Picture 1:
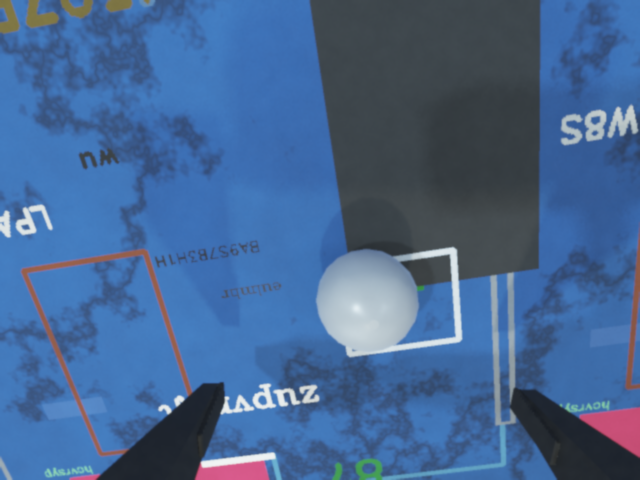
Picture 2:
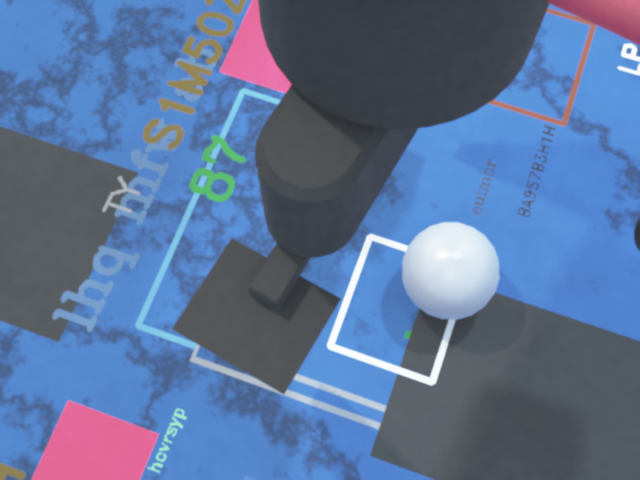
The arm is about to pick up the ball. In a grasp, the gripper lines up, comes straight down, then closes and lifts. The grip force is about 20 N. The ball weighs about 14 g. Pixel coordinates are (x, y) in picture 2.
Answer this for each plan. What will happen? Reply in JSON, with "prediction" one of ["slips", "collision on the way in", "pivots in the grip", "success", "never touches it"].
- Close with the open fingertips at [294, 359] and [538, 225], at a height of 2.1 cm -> {"prediction": "success"}
